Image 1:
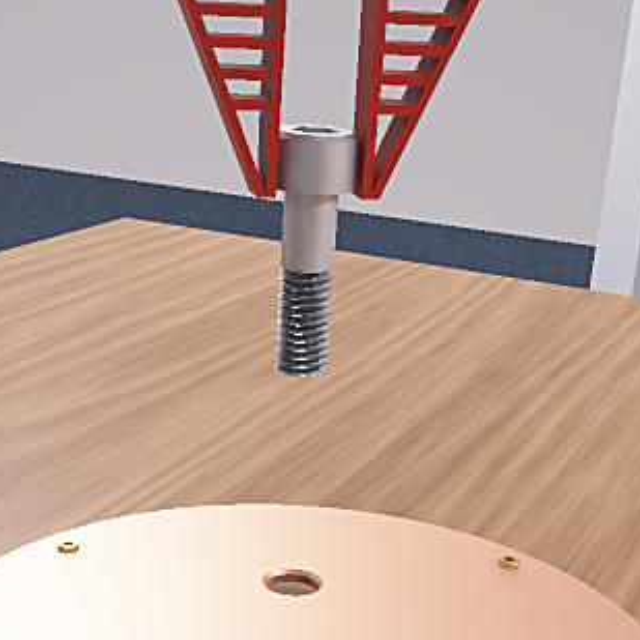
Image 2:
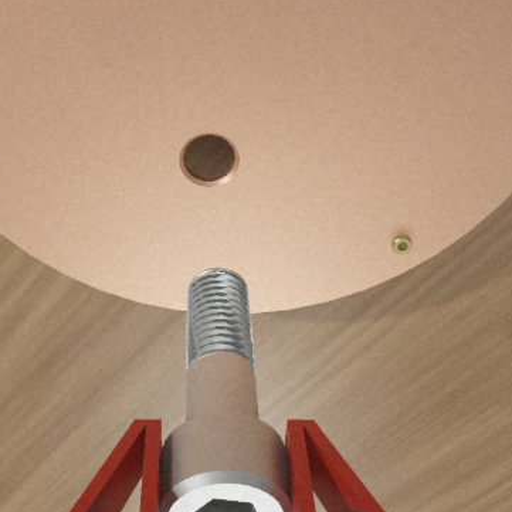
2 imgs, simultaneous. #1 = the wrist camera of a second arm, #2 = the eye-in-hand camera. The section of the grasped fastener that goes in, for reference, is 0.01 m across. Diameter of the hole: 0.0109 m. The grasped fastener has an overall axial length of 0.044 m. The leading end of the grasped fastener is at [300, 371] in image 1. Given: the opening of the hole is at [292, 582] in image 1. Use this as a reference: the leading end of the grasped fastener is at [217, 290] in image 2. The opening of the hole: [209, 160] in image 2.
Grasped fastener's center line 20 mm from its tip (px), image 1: [307, 265]
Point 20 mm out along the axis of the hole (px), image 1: [298, 490]
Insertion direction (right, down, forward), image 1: [-0.05, 0.91, 0.42]
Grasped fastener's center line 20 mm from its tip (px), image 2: [220, 377]
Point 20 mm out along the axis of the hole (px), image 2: [210, 210]
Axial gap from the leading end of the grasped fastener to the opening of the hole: 4.43 cm
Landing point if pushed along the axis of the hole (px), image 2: [213, 161]
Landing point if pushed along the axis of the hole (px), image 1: [287, 581]
